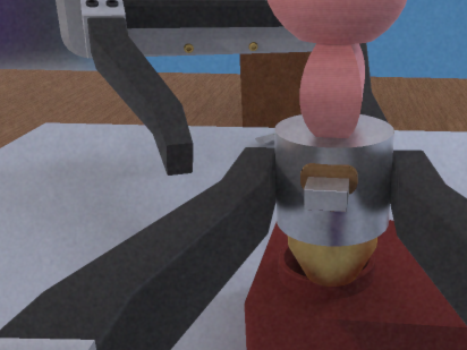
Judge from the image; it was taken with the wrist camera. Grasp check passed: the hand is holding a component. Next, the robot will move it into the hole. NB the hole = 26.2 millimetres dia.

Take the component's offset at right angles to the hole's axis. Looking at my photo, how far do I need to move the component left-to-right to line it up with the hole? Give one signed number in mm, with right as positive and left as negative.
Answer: -1.5 mm
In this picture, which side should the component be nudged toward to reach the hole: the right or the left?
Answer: It should be nudged toward the left.
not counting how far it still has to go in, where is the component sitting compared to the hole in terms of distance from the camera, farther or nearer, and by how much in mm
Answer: nearer, 10.9 mm
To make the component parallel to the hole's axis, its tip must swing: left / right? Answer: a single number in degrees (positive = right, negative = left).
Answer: 0
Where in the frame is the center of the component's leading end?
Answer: (331, 271)
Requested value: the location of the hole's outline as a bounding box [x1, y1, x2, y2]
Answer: [283, 235, 369, 279]
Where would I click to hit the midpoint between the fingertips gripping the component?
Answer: (333, 173)
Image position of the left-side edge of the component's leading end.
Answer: (305, 271)
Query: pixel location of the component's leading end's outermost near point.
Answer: (331, 286)
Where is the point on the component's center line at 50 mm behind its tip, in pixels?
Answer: (335, 101)
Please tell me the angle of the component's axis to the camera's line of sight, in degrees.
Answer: 58°
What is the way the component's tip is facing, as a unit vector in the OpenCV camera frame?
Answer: [-0.02, 0.94, 0.35]
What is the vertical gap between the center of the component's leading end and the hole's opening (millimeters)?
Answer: 1.1 mm
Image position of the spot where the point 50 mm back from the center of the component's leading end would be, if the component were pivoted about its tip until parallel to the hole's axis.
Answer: (335, 101)
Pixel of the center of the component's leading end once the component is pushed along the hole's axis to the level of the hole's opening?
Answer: (331, 275)
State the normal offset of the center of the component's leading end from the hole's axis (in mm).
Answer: 11.0 mm
